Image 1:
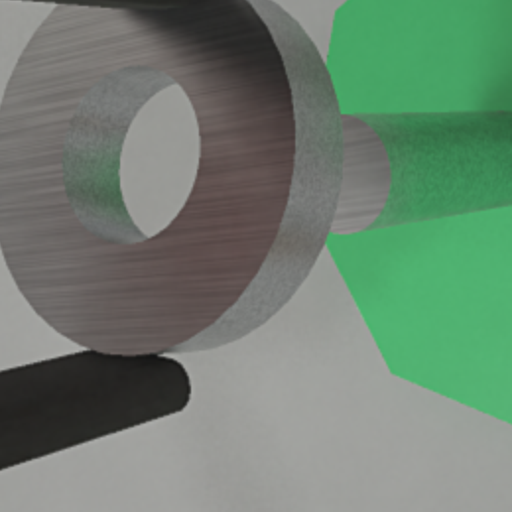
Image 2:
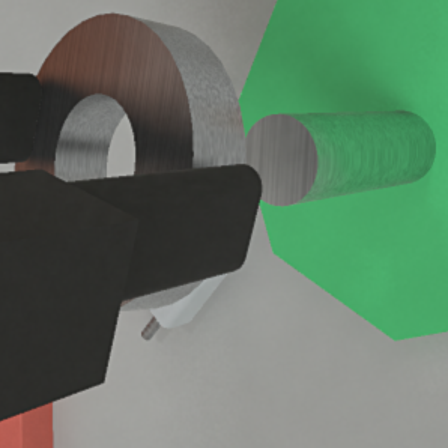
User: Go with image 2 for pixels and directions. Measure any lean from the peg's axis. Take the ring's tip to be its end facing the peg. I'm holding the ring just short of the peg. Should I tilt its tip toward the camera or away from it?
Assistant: Away from the camera.

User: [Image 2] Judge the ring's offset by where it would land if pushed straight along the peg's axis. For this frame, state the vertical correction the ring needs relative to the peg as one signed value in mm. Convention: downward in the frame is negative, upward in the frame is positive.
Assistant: -2 mm

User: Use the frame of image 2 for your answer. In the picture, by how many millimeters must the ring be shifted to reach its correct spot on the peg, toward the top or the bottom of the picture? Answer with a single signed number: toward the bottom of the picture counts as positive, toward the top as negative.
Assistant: +2 mm

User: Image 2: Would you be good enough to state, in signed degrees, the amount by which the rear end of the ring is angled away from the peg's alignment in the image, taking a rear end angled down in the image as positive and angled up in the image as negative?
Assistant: -8°

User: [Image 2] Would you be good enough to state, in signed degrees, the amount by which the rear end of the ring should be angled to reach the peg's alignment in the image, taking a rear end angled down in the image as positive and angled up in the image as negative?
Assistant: +8°

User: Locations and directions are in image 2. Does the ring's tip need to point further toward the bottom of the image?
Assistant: No

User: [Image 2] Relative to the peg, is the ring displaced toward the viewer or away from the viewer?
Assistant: Away from the viewer

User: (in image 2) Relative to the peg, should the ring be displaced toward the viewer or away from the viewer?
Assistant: Toward the viewer
